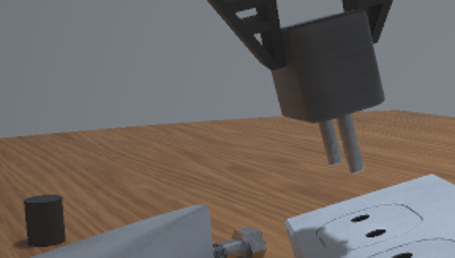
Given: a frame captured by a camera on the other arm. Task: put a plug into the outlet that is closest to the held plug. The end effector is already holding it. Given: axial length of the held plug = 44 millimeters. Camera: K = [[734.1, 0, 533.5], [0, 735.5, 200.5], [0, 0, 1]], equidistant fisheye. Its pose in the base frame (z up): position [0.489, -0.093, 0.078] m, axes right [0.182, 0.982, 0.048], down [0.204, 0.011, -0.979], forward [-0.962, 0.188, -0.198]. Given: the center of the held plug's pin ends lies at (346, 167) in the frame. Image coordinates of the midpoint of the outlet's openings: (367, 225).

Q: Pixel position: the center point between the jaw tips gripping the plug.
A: (318, 52)
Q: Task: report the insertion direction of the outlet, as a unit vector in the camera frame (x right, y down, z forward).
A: [0.18, 0.94, 0.30]
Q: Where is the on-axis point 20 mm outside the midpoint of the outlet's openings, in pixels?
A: (351, 160)
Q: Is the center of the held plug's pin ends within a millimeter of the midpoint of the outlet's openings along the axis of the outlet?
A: no
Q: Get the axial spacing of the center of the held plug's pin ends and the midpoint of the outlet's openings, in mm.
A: 17.5
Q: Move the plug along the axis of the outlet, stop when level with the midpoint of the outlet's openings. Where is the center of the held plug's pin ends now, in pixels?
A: (360, 222)
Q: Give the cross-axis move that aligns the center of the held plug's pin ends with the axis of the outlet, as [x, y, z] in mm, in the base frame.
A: [4.4, 2.3, 0.3]
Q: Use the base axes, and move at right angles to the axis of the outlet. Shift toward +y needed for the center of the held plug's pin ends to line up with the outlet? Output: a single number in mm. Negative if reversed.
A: 2.3
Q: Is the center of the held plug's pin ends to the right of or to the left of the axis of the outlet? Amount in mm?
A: 1.8 mm left
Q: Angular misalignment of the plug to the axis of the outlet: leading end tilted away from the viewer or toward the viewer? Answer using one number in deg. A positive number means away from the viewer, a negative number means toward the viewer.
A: 0
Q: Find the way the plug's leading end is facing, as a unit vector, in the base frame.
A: [-0.08, 0.25, -0.97]
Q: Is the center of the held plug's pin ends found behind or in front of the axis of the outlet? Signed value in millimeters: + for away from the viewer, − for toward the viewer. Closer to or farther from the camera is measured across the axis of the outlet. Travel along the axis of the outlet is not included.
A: 4.7
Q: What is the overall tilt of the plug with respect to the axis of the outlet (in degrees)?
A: 0
